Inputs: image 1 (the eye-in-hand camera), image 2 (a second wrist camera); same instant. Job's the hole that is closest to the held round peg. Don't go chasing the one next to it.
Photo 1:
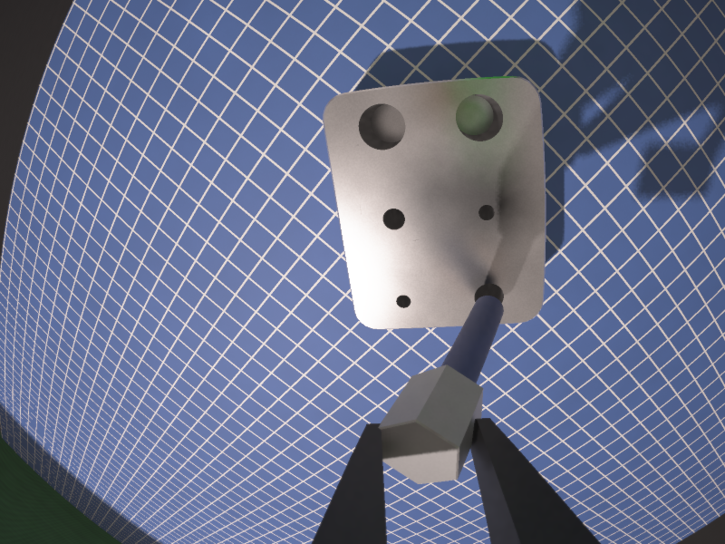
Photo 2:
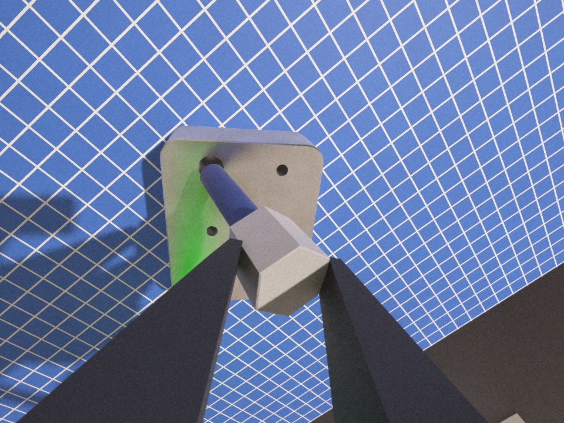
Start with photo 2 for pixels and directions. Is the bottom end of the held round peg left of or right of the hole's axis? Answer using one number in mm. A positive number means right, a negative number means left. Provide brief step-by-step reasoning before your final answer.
Tip at (212, 176), hole at (211, 168)
Gap along the axis ≈ 13.6 mm
Pushed straight in, it lands at (213, 168)
Its miss has a component of 2.5 px right
Scale that way ≈ 1.69 px/mm
Offset = 2.5 / 1.69 = 1.5 mm
=> 1.5

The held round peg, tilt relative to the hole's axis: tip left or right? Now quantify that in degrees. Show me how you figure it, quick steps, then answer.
Tip at (212, 176)
50 mm back along its center line: (243, 216)
If it were straight, that would be at (209, 215)
The difference has a component of 34.1 px right
At about 2.36 px/mm, that's 34.1 / 2.36 = 14.4 mm
Its tail end leans asin(14.4 / 50) = 17° that way, so its tip points left
=> left, 17 degrees

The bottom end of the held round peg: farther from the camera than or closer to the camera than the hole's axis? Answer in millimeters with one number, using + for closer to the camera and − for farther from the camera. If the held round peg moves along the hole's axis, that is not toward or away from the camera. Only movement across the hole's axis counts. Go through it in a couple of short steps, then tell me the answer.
Photo 2: tip at (212, 176), hole at (211, 168)
Photo 1: tip at (488, 309), hole at (489, 297)
Let g be the gap along the axis, d the offset away from photo 2's camera, and s the offset to the right in photo 2
s ≈ 1.5 mm
In photo 2 it looks 4.4 mm out along the axis: 0.31 g + 0.95 d - 0.01 s = 4.4
In photo 1 it looks 5.7 mm out along the axis: 0.46 g - 0.85 d - 0.24 s = 5.7
Solving: g = 13.6 mm, d = 0.2 mm
=> -0.2

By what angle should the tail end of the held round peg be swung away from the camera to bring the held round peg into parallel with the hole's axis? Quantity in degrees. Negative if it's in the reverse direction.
0
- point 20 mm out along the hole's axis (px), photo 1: (492, 316)
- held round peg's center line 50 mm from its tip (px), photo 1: (461, 368)
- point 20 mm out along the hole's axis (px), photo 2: (209, 179)
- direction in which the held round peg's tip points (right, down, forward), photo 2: [-0.45, -0.45, 0.77]
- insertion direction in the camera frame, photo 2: [-0.18, -0.44, 0.88]
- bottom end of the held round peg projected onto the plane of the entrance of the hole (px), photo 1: (486, 296)

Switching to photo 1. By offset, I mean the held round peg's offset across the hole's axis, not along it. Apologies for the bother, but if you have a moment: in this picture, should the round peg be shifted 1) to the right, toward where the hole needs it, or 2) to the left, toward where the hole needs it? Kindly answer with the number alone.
1

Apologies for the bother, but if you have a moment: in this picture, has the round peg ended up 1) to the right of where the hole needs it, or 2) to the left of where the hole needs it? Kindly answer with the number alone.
2
